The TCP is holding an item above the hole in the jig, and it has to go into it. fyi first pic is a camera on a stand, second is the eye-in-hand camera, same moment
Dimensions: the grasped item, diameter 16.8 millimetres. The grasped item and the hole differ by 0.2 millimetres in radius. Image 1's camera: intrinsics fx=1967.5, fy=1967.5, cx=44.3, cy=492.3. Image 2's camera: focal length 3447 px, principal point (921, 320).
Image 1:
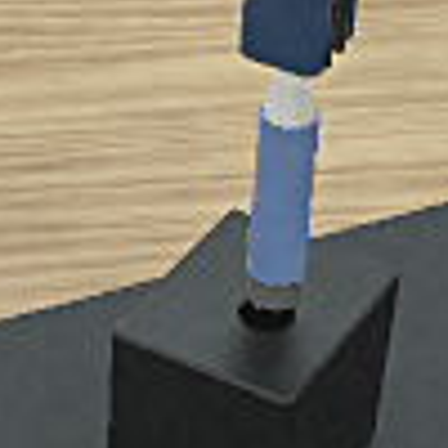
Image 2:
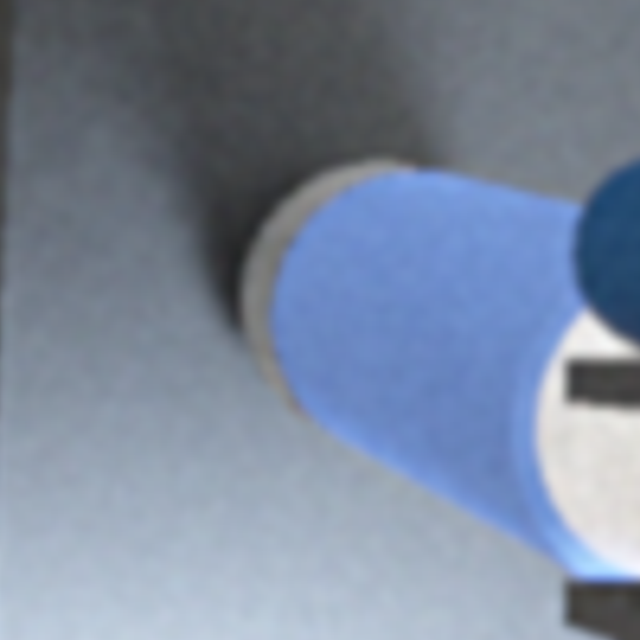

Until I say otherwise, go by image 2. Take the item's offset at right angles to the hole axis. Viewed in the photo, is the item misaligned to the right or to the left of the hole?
Left
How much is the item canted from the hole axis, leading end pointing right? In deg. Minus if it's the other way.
-2
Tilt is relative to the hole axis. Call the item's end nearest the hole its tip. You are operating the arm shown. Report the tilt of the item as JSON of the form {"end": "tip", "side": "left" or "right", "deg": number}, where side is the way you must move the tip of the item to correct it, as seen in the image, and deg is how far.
{"end": "tip", "side": "right", "deg": 2}
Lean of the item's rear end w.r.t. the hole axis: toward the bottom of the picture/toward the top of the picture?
down
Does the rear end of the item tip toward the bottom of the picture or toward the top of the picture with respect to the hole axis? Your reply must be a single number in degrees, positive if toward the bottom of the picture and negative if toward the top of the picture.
3
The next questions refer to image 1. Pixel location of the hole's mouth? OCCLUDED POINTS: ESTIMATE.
(266, 313)
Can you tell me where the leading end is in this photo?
(273, 296)
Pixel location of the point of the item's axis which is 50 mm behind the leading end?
(286, 144)
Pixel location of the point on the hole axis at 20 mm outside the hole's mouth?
(272, 258)
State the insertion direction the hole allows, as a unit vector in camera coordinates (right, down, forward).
[0.00, 0.72, 0.69]
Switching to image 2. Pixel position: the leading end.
(376, 299)
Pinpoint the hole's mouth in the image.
(378, 302)
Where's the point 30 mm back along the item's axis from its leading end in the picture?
(512, 353)
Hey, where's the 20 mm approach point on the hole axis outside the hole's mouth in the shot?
(448, 315)
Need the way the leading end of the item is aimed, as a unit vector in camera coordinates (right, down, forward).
[-0.39, -0.10, 0.92]
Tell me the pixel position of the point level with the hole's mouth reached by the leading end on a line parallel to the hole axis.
(352, 295)
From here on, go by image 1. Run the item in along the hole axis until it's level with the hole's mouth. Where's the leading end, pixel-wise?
(271, 315)
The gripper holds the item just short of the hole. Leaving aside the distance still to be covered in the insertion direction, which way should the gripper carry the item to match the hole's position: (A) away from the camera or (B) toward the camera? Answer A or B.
A
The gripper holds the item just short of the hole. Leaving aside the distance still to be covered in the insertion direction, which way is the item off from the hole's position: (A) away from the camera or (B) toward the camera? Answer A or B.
B
